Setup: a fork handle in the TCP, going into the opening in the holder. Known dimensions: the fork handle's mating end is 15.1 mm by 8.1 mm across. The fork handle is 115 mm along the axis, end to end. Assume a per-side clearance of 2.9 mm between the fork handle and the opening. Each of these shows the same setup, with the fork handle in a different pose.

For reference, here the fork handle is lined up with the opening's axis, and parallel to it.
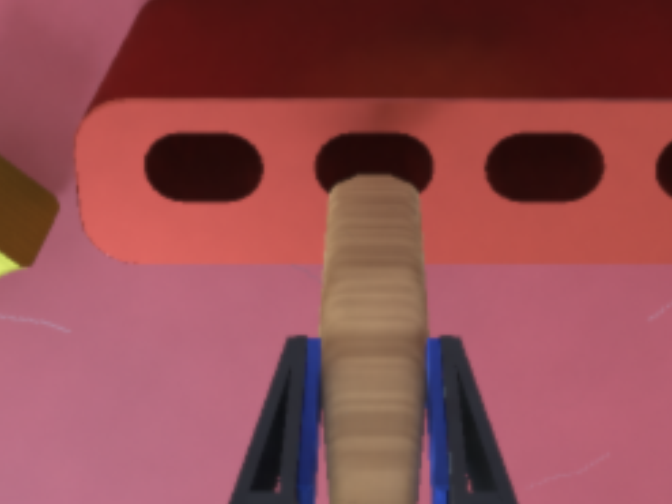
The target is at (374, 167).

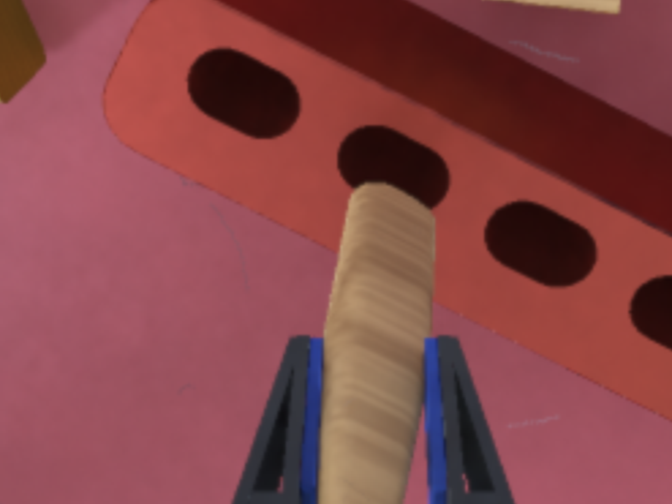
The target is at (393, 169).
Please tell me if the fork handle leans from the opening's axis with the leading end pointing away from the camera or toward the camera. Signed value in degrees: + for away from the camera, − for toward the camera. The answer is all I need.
0
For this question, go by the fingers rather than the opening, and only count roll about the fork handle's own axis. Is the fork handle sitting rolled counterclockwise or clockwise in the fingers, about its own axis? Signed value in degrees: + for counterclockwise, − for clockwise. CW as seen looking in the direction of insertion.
-27
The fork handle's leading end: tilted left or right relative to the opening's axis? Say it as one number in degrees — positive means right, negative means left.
0

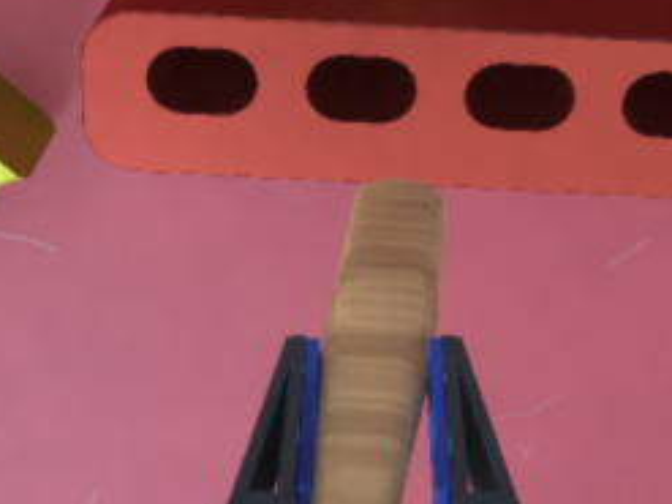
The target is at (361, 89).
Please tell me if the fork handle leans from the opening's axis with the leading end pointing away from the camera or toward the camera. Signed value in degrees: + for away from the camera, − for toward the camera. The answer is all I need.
1
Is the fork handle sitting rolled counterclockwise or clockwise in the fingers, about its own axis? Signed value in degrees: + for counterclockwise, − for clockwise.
0
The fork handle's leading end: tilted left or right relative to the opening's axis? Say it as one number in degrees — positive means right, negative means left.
6

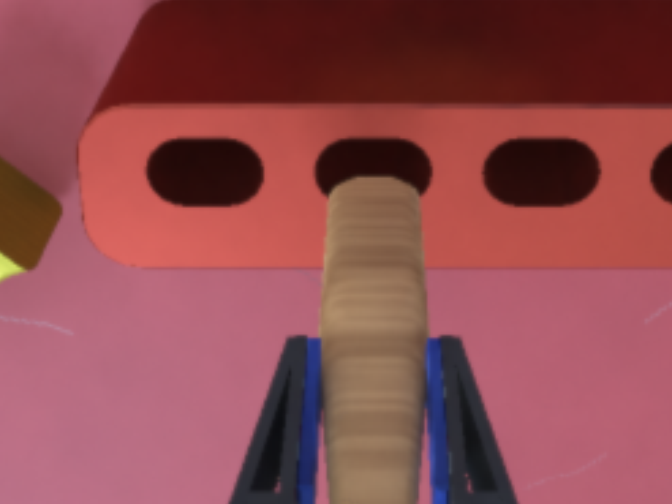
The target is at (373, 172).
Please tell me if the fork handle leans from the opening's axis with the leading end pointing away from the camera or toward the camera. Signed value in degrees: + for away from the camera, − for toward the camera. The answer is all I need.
0
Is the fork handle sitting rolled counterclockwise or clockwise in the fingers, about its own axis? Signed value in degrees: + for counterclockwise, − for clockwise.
0
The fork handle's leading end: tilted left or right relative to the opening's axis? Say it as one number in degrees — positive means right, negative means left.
0

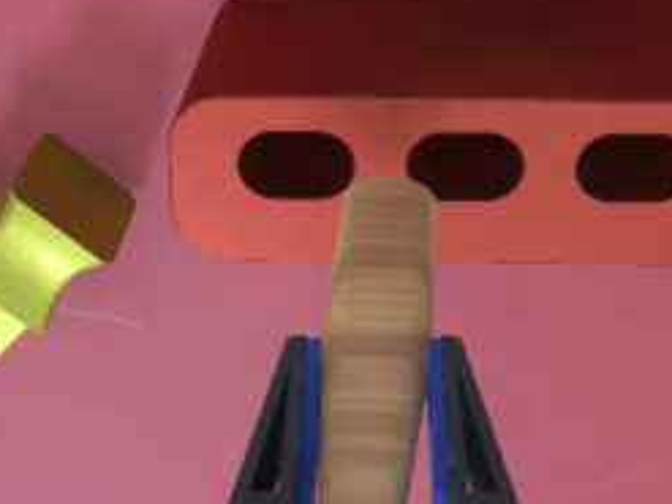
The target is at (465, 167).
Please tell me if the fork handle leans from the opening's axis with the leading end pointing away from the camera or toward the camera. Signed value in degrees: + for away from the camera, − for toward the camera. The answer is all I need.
0
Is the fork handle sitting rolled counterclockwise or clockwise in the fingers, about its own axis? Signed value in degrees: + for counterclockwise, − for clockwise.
0
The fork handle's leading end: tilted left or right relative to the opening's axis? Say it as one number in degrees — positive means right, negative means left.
3

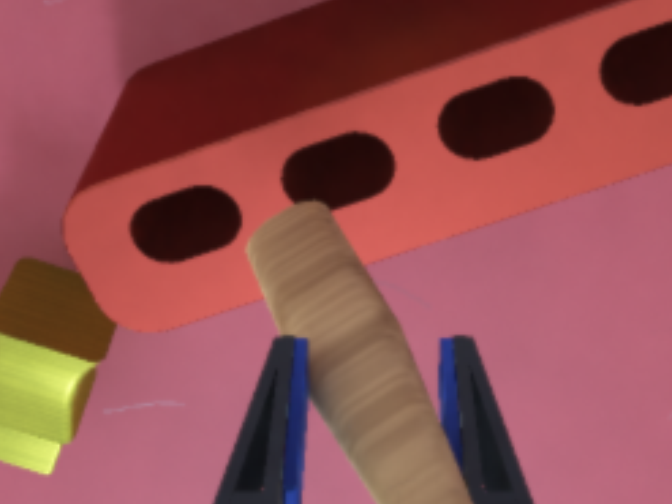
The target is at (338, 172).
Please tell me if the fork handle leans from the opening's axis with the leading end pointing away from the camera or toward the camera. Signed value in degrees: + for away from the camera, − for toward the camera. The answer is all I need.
10
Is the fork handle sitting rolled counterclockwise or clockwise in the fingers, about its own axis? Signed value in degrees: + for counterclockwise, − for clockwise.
25
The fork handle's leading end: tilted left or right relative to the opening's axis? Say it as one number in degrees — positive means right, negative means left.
-17

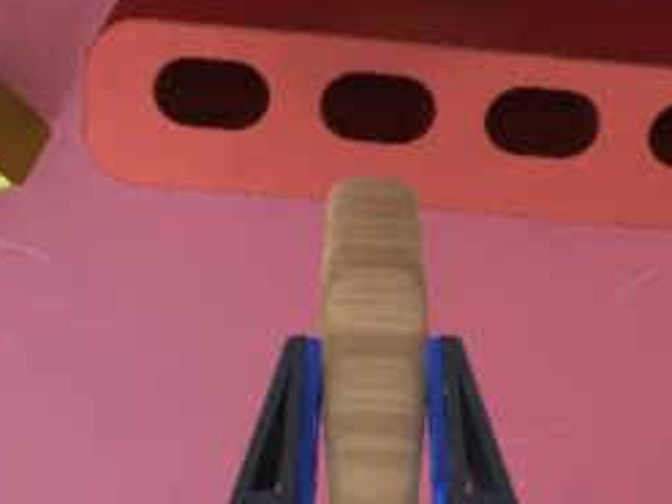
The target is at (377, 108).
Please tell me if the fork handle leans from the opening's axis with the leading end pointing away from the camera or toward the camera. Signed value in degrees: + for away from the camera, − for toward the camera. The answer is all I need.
0
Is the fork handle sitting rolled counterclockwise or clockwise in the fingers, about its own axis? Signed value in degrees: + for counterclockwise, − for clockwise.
-3
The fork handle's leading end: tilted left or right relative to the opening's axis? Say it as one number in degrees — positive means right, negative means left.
0

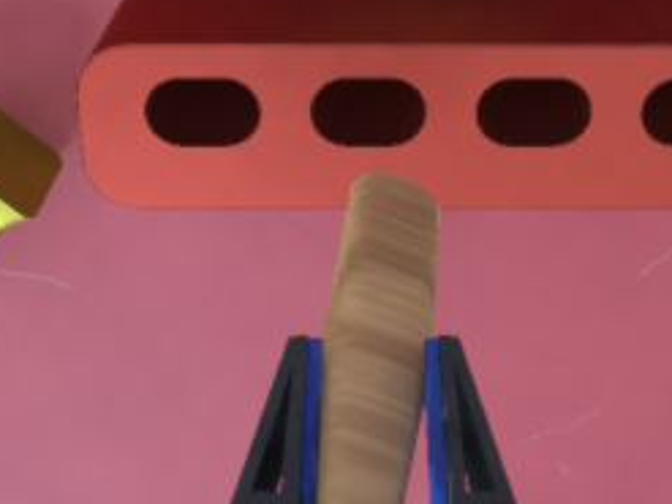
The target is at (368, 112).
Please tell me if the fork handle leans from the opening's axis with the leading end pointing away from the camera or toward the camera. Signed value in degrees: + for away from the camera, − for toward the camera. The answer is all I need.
0
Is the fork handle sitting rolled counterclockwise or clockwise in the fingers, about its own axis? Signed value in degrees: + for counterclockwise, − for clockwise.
-21
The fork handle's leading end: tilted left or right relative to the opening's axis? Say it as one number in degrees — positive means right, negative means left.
5
